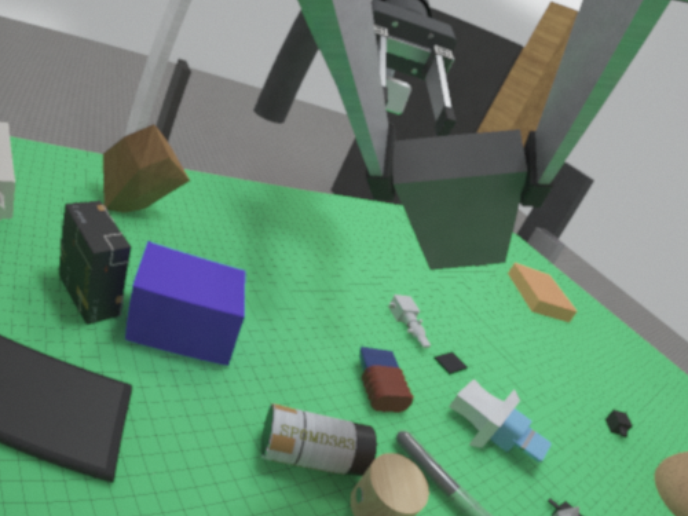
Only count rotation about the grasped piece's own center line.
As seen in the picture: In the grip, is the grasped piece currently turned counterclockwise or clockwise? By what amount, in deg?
Counterclockwise, 7 degrees
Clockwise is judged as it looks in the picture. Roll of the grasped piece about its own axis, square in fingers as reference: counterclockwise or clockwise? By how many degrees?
Counterclockwise, 7 degrees
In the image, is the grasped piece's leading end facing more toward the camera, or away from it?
Away
